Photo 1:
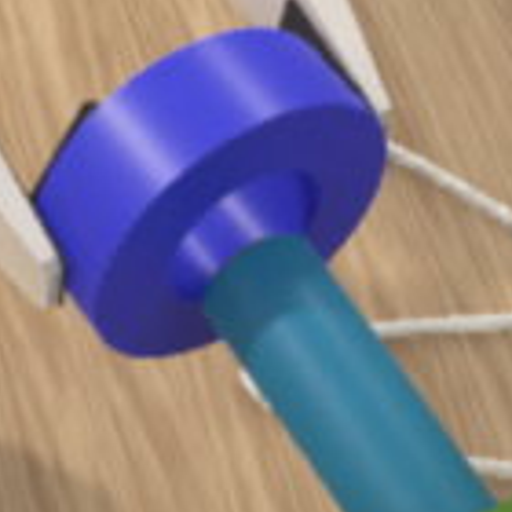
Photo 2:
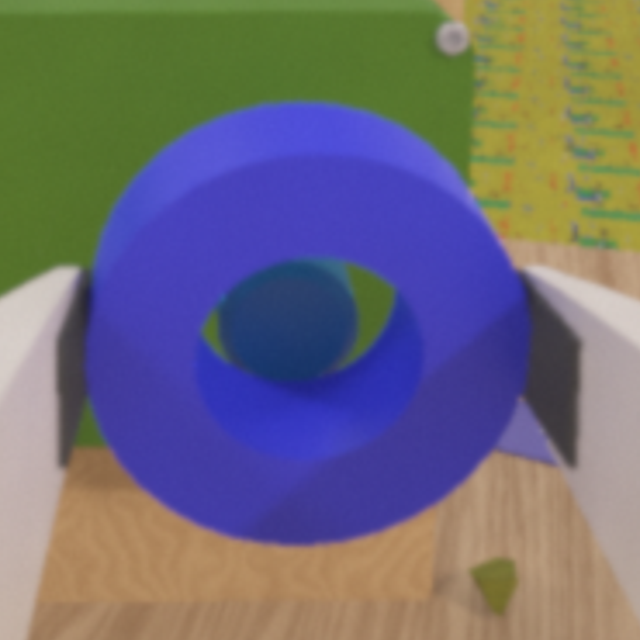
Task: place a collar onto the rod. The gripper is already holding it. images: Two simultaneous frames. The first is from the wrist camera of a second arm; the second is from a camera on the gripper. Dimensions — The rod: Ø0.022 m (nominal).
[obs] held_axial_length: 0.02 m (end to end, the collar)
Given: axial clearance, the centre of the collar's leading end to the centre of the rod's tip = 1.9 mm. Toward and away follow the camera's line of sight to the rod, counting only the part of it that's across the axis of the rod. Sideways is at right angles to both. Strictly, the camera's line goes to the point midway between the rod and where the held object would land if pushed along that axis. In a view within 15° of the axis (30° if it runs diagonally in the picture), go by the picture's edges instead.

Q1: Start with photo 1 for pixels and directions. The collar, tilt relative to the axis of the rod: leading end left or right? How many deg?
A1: 3.0° right
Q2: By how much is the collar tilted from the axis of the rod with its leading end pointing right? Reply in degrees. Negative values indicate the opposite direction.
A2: 3.0
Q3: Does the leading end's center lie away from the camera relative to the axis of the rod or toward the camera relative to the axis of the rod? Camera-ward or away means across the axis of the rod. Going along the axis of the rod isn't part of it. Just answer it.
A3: toward
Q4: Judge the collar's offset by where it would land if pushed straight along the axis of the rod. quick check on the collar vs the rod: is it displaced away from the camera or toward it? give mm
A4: toward the camera, 7.3 mm
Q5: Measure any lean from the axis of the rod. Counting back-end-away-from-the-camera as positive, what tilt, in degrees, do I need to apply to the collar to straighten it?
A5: -1.7 degrees
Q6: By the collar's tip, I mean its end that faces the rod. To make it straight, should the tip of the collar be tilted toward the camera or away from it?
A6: The tip should be tilted 1.7° away from the camera.
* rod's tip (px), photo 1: [250, 269]
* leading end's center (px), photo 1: [246, 237]
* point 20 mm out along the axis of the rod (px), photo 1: [190, 186]
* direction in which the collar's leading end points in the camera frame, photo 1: [0.54, 0.78, -0.33]
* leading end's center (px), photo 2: [293, 291]
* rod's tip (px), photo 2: [289, 331]
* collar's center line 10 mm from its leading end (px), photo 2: [301, 324]
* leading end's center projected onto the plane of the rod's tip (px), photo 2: [292, 285]
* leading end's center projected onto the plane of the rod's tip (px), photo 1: [252, 245]
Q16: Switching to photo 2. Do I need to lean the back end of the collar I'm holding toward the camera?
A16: Yes.
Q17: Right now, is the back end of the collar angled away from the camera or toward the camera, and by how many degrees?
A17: Away from the camera, 3.0 degrees
